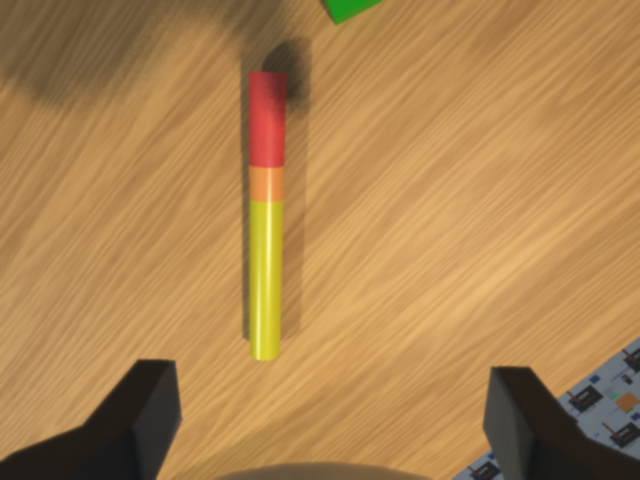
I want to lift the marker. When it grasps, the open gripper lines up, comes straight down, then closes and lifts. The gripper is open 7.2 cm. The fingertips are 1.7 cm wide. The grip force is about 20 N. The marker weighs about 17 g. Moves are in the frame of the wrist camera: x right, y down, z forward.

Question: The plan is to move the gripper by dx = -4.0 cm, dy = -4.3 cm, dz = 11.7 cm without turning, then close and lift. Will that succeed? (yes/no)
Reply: yes

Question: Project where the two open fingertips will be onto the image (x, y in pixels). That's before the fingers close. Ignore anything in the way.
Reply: (169, 224) and (317, 225)

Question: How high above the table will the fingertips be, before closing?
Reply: 0.6 cm

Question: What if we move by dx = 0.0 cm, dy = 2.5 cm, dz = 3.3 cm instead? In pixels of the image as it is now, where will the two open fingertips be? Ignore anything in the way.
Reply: (211, 437) and (447, 443)

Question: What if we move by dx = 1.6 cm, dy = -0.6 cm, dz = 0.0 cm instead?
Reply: (246, 367) and (554, 373)

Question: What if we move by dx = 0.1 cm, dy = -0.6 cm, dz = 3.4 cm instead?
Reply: (214, 335) and (448, 339)

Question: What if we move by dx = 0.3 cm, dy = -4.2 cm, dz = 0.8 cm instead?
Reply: (200, 216) and (486, 220)

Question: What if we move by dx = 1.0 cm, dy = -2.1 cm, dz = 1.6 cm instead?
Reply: (234, 293) and (502, 298)

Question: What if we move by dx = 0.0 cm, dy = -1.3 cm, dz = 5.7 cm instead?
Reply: (227, 304) and (428, 307)

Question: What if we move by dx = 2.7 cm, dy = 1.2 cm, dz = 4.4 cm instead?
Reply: (300, 381) and (519, 386)
